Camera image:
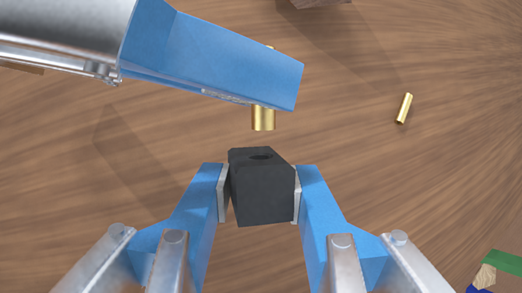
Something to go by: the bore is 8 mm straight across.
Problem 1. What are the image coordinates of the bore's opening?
(260, 155)

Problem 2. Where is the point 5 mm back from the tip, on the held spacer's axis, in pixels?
(263, 112)

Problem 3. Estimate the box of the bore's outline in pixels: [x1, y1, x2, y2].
[248, 153, 271, 159]

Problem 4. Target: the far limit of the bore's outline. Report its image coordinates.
(260, 153)

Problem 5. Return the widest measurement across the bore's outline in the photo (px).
23 px

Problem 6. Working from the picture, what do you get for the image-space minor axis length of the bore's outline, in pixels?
6 px

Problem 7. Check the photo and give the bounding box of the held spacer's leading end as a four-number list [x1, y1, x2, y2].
[251, 126, 275, 130]

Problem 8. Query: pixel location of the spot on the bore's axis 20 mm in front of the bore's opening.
(259, 97)

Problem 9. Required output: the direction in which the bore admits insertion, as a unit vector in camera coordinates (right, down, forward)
[0.01, 0.97, 0.22]

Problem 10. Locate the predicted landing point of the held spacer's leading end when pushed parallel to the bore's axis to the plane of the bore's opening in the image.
(263, 160)

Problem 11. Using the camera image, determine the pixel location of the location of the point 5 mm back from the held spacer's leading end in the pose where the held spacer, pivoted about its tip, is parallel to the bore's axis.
(263, 112)

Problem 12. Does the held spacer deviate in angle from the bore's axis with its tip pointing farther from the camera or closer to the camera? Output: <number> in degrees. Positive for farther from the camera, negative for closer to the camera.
0

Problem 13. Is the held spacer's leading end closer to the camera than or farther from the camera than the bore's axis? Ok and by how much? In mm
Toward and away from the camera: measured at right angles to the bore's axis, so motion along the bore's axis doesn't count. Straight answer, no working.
closer, 5.5 mm

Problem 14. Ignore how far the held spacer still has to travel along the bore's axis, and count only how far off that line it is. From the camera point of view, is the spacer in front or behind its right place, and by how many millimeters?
In front, 5.5 mm
